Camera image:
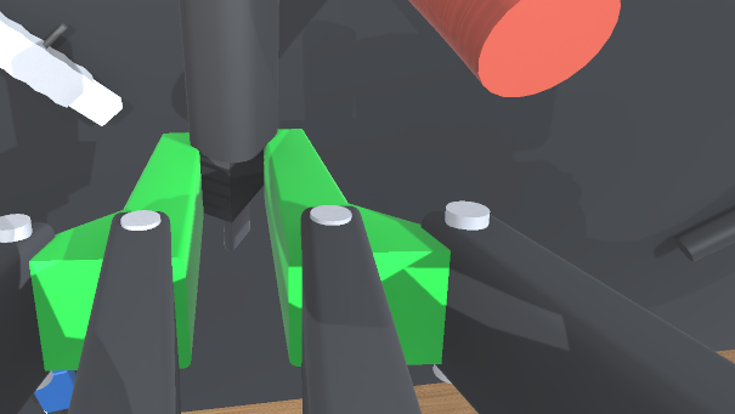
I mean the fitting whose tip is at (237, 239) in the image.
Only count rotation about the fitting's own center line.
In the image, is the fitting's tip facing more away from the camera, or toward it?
Away
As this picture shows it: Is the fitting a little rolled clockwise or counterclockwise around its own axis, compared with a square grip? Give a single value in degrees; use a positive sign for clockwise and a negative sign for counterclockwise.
+30.4
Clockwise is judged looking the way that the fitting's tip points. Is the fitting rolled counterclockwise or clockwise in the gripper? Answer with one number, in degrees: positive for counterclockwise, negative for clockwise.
-30.4
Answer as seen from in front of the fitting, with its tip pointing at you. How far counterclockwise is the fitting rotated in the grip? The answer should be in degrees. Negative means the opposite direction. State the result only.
+30.4
